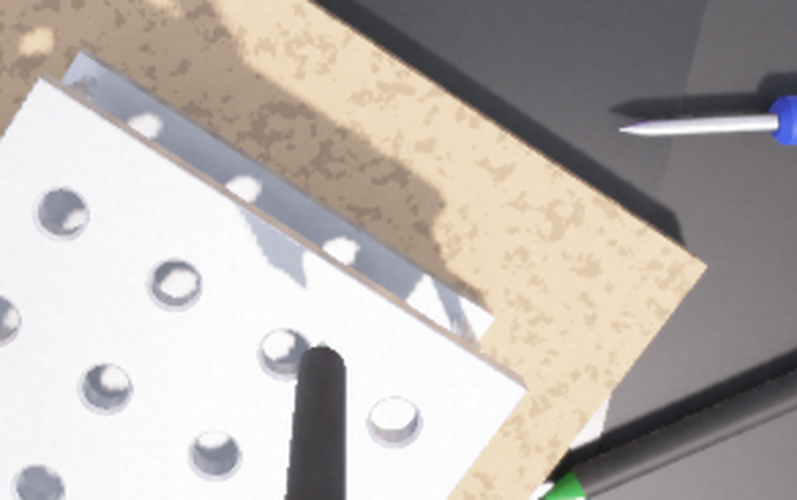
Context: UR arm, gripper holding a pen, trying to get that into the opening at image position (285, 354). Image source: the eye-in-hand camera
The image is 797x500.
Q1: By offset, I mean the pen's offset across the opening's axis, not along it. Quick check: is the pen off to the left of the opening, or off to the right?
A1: It's off to the right.
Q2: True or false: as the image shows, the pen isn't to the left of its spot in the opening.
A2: True
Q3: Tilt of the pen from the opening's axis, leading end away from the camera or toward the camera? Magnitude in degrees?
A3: 0.6° toward
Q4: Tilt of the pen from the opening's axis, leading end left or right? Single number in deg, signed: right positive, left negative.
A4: +2.1
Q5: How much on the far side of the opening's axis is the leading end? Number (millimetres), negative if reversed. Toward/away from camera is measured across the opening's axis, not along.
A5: -7
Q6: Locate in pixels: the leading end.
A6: (322, 341)
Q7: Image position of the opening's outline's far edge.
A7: (285, 377)
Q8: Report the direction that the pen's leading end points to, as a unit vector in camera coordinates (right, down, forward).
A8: [0.05, -0.20, 0.98]
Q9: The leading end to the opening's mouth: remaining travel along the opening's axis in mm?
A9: 10 mm
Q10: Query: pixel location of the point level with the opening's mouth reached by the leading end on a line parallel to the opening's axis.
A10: (321, 321)
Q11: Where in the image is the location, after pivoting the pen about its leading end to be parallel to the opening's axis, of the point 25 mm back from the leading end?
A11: (325, 399)
